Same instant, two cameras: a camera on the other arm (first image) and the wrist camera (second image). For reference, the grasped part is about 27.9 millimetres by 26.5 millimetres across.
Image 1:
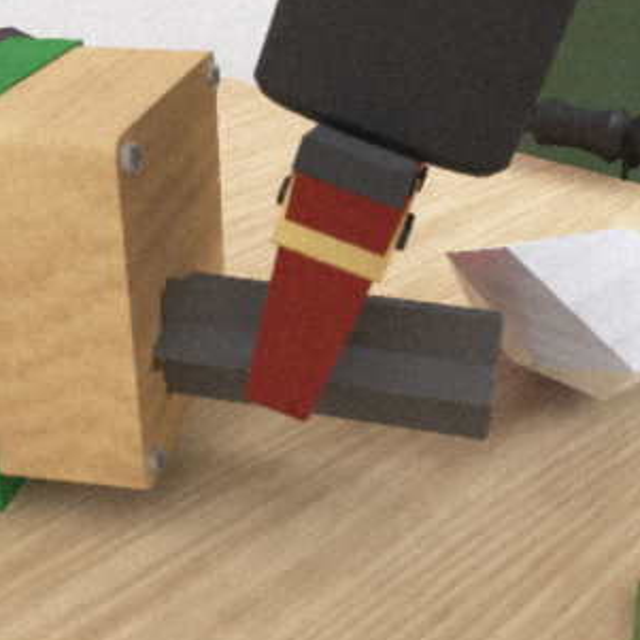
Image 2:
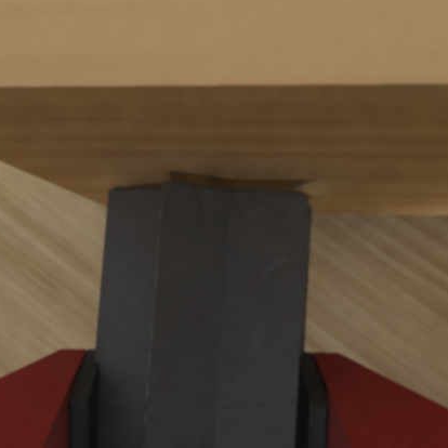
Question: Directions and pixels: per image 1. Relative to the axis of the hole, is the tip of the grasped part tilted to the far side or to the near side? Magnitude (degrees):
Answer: Far side, 1°
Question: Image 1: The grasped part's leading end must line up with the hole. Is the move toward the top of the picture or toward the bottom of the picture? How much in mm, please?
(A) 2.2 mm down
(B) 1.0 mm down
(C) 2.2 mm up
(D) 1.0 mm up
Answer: A
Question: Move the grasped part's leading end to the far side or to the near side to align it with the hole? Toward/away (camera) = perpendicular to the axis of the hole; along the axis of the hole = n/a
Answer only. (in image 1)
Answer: Far side
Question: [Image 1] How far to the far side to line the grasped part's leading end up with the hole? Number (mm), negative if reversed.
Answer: 2.1
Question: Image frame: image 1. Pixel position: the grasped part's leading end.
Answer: x=172, y=326
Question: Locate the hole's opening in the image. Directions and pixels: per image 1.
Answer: x=170, y=336
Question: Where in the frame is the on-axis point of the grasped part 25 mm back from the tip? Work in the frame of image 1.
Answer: x=283, y=342
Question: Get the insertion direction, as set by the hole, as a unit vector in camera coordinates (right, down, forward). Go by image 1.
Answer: [-0.98, -0.07, 0.16]
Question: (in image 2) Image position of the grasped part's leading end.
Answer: x=218, y=192
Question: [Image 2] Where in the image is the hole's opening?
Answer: x=228, y=188
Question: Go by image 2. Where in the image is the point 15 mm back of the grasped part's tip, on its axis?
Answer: x=210, y=309
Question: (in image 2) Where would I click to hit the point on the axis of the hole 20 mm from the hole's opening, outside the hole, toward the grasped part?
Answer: x=222, y=342
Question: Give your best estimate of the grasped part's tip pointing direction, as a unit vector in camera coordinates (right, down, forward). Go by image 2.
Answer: [0.07, -0.99, 0.12]
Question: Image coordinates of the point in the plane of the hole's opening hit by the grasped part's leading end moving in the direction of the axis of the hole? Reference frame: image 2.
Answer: x=219, y=185
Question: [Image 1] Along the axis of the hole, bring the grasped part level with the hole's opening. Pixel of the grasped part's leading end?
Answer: x=168, y=326
